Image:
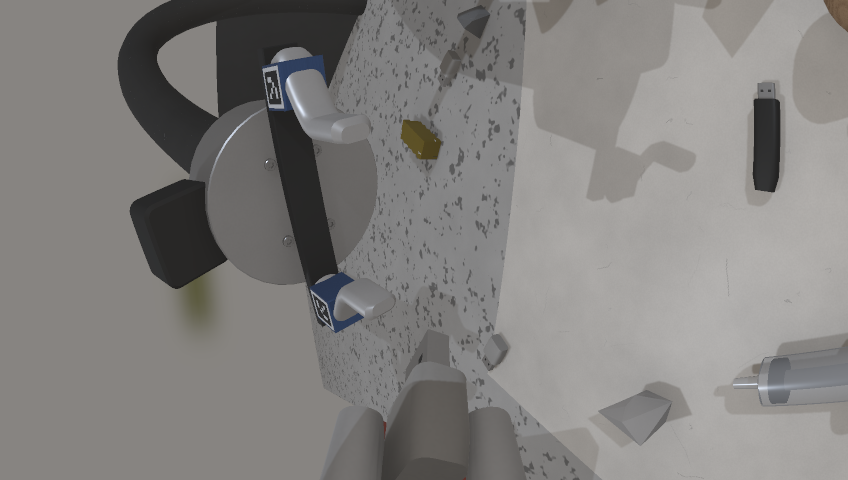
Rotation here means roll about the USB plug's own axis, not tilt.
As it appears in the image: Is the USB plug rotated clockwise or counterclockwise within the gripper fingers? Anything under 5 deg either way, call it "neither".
Clockwise

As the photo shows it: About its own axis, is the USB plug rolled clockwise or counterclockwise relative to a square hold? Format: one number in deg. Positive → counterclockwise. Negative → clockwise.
-22.1

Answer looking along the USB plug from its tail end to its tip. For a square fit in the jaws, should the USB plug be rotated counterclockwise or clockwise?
Counterclockwise

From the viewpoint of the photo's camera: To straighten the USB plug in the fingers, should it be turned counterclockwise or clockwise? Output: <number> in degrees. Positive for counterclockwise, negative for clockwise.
22.1
